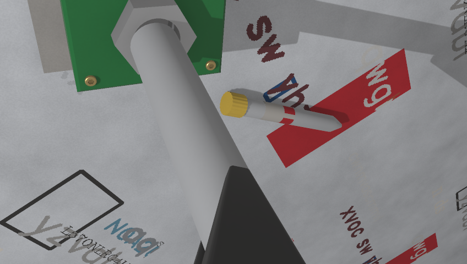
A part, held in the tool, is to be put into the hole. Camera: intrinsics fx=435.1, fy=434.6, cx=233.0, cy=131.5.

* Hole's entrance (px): (157, 41)
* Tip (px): (154, 45)
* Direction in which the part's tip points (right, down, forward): [-0.35, -0.64, 0.68]
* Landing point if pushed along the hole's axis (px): (152, 40)
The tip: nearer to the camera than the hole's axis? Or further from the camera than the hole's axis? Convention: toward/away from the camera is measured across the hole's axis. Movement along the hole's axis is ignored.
Nearer
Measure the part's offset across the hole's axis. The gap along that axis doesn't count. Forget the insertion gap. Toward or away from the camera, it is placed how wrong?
Too much toward the camera
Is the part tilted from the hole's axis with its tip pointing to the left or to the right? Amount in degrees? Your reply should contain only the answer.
1 deg right
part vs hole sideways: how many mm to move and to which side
1 mm, right
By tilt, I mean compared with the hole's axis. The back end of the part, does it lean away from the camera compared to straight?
Yes
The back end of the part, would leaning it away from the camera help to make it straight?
No
